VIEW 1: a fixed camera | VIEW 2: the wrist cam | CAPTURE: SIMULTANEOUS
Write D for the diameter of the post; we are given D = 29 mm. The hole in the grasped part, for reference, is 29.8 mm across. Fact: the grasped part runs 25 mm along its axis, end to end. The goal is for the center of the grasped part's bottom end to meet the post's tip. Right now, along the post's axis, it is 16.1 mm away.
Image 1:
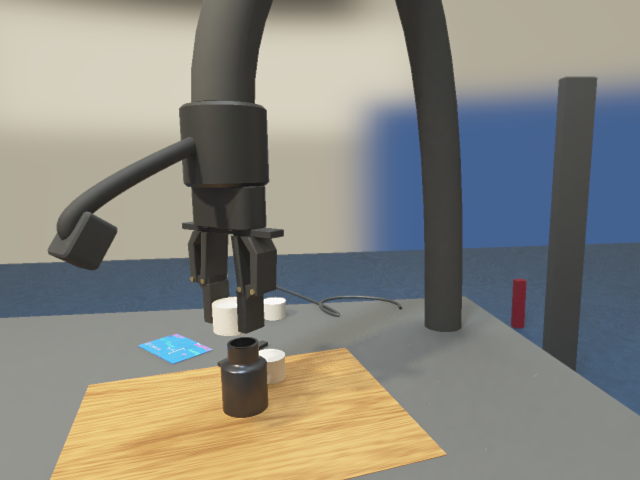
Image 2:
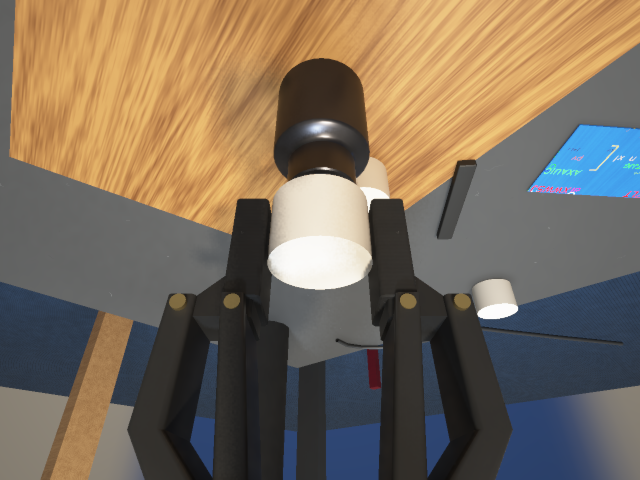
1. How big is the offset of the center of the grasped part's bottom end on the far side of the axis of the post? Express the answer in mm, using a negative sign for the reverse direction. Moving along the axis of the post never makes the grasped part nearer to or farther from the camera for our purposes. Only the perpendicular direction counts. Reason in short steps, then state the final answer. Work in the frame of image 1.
Image 1: leading end at [233, 329], post at [242, 342]
Image 2: leading end at [319, 206], post at [321, 193]
Let g be the gap along the axis, d the offset away from image 1's camera, and s the offset to the right in image 1
s ≈ -8.0 mm
In image 1 it looks 12.1 mm out along the axis: 0.93 g + 0.36 d = 12.1
In image 2 it looks -0.7 mm across the axis (right is positive): 0.75 d - 0.66 s = -0.7
Solving: g = 16.1 mm, d = -8.0 mm
So: -8.0
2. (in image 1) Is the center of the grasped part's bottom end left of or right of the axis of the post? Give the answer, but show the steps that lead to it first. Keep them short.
Leading end at [233, 329], post at [242, 342]
Gap along the axis ≈ 16.1 mm
Pushed straight on, it lands at [234, 346]
Its miss has a component of 9.0 px left
Scale that way ≈ 1.12 px/mm
Offset = 9.0 / 1.12 = 8.0 mm
So: left
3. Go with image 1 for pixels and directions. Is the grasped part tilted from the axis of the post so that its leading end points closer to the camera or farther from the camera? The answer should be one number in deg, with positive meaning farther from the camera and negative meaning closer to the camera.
0
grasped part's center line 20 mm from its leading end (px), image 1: [232, 307]
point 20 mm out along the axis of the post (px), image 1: [241, 321]
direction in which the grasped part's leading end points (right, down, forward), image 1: [0.01, 0.99, 0.15]
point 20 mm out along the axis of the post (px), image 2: [321, 233]
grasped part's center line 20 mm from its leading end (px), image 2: [320, 252]
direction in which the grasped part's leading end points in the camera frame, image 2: [0.00, -0.83, 0.56]
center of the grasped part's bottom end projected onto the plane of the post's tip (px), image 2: [319, 174]
